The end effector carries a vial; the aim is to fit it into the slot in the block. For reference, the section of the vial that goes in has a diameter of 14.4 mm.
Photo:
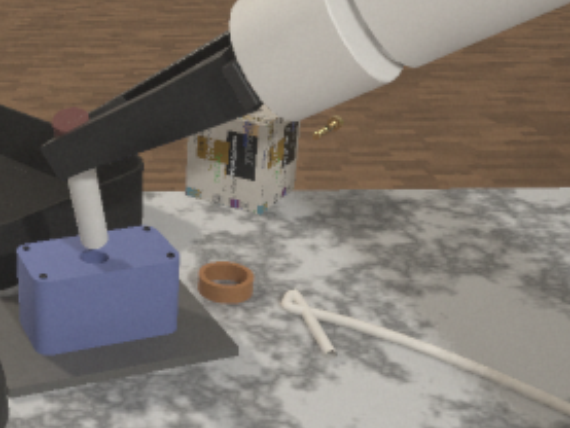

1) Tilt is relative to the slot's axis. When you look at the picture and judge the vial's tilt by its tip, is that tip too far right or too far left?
The tip is too far right.

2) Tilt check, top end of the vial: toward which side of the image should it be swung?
Right

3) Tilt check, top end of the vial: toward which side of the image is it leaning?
Left

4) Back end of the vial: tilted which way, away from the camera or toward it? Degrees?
Toward the camera, 19°
